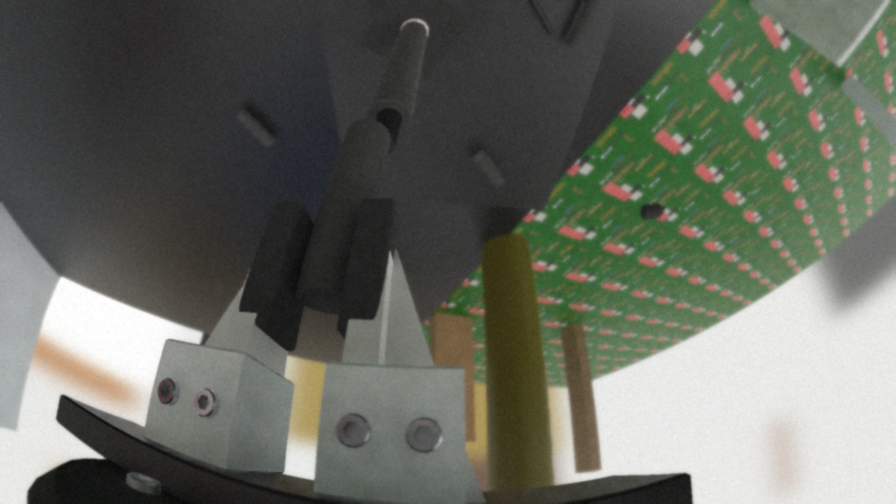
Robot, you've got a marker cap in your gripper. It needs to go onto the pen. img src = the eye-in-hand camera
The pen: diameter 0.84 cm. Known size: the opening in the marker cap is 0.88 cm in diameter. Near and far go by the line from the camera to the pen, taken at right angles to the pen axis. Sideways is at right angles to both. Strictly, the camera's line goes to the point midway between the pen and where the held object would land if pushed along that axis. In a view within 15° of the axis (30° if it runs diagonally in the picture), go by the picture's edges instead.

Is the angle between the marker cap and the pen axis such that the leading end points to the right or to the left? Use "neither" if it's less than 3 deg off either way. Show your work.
Leading end at (368, 136)
30 mm back along its center line: (341, 232)
If it were straight, that would be at (343, 228)
The difference has a component of 1.1 px to the left
At about 5.08 px/mm, that's 1.1 / 5.08 = 0.2 mm
Its rear end leans asin(0.2 / 30) = 0° that way
Answer: neither

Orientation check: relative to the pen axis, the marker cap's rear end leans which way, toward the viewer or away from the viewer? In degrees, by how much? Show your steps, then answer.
If it were straight, the marker cap would be seen about 37° from end-on
It's seen about 40° from end-on
Its rear end leans 40 - 37 = 3° away from the viewer, so its leading end points toward the viewer
Answer: away, 3 deg

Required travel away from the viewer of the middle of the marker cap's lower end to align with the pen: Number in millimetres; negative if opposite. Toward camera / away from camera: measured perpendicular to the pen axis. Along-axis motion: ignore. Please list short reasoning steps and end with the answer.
Leading end at (368, 136), pen at (377, 166)
Gap along the axis ≈ 0.4 mm
Pushed straight on, it lands at (368, 135)
Its miss has a component of 27.8 px toward the viewer
Scale that way ≈ 2.92 px/mm
Offset = 27.8 / 2.92 = 9.5 mm
Answer: 9.5

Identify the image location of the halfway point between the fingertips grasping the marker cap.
(339, 220)

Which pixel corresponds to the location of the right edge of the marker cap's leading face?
(390, 141)

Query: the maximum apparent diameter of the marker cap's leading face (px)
44 px

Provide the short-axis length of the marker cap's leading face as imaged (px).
34 px

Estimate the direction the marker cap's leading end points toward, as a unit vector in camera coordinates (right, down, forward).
[0.02, -0.84, 0.55]

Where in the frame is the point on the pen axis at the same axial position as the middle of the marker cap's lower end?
(377, 166)
